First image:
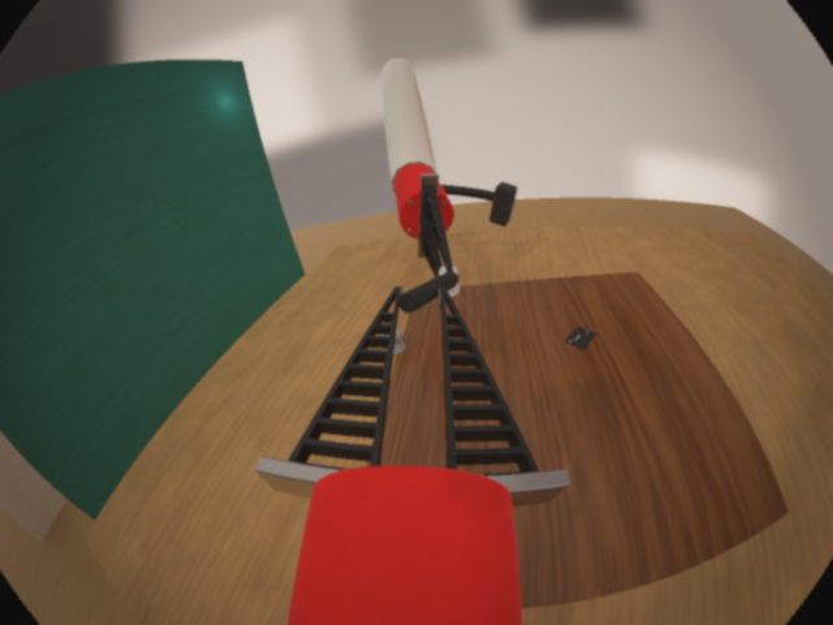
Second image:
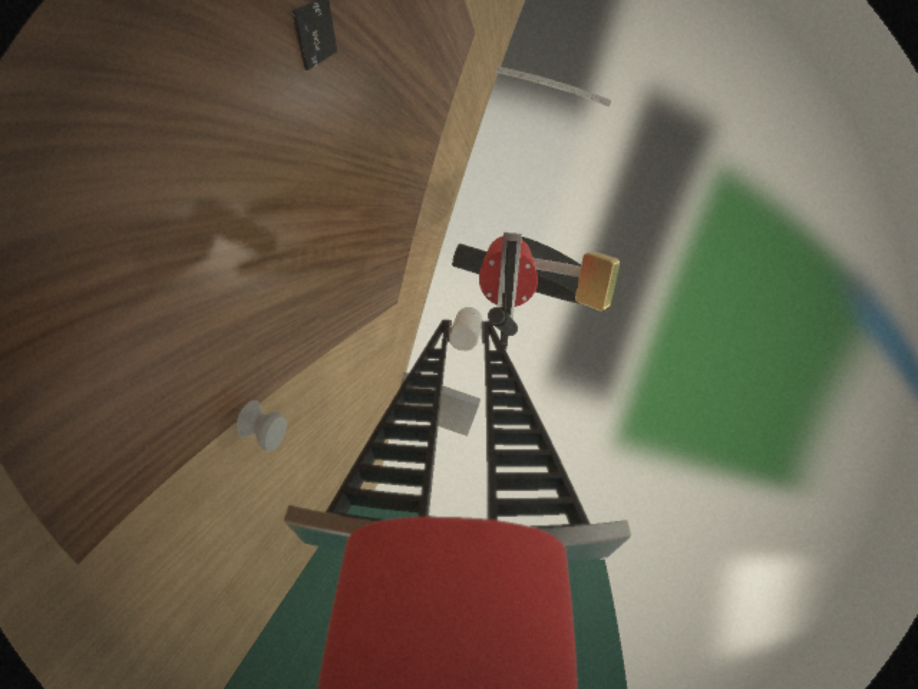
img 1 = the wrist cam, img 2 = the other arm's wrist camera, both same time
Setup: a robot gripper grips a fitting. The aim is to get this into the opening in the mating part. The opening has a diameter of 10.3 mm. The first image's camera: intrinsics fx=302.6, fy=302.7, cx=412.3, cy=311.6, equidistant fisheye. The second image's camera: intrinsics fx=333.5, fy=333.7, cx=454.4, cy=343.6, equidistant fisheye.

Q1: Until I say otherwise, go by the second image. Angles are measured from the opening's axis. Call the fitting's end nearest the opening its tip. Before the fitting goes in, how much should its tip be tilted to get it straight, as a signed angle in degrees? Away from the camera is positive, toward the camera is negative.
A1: +29.5°

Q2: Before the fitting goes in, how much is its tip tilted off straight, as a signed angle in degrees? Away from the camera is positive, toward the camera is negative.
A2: -29.5°

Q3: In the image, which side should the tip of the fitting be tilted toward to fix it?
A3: Right

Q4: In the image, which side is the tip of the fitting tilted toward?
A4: Left
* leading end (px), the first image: (453, 278)
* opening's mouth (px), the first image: (450, 288)
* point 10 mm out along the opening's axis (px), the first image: (450, 295)
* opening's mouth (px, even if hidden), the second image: (469, 319)
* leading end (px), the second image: (495, 315)
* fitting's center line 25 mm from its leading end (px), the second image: (503, 321)
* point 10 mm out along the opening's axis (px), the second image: (471, 312)
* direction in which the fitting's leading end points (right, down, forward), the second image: [-0.31, -0.09, -0.95]
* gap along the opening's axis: 9.5 mm
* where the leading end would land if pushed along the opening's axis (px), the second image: (494, 321)
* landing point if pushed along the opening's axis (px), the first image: (452, 271)

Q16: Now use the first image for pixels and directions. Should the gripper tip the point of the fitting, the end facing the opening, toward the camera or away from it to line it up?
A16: Toward the camera

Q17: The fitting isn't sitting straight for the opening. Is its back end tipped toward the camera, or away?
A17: Toward

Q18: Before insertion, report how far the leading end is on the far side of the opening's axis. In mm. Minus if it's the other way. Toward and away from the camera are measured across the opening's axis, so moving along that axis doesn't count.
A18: -13.7

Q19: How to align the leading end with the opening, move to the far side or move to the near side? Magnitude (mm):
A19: 13.7 mm to the far side

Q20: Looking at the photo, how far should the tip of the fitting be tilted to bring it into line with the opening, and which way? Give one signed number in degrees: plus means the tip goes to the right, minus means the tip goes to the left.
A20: -27.2°

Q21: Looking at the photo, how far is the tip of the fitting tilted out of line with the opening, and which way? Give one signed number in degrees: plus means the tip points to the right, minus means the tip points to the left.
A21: 27.2°
